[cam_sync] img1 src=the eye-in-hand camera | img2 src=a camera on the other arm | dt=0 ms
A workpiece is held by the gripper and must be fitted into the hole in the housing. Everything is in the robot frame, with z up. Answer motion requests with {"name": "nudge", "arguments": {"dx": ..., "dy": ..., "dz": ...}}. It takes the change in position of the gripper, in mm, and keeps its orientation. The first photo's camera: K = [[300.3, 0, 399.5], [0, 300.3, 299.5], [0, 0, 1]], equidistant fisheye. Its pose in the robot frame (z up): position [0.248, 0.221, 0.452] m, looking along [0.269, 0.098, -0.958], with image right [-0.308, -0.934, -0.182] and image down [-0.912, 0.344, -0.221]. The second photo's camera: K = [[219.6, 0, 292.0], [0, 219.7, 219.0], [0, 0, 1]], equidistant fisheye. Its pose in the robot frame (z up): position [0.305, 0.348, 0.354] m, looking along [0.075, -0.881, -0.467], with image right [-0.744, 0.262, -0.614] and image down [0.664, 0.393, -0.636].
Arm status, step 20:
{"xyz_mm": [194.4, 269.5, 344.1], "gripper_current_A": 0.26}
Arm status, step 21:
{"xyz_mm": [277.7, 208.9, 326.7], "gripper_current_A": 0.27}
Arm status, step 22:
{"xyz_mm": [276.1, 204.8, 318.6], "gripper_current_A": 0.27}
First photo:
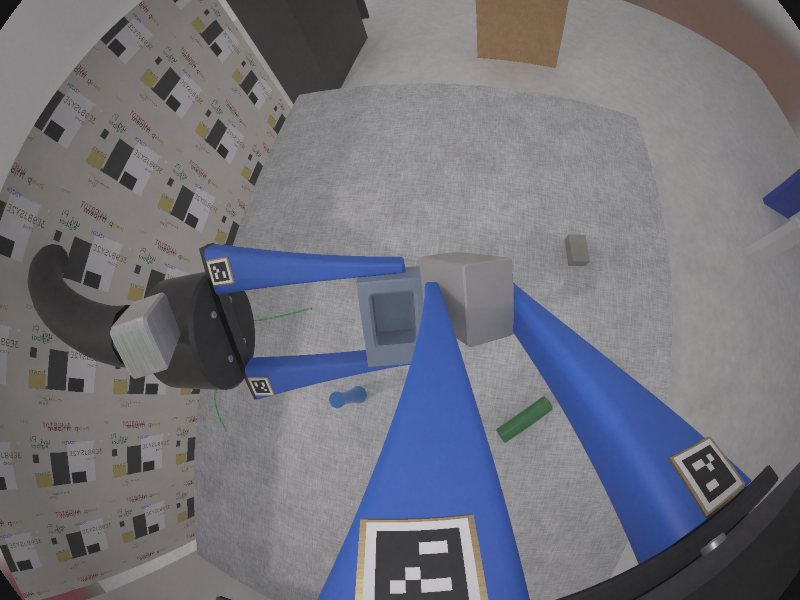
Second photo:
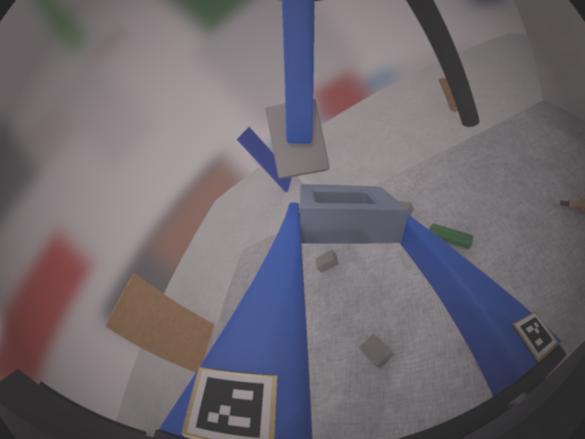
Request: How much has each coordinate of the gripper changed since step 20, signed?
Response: [81.7, -64.7, -25.5]
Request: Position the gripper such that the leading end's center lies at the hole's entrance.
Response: {"name": "nudge", "arguments": {"dx": -6.9, "dy": 31.0, "dz": -13.0}}
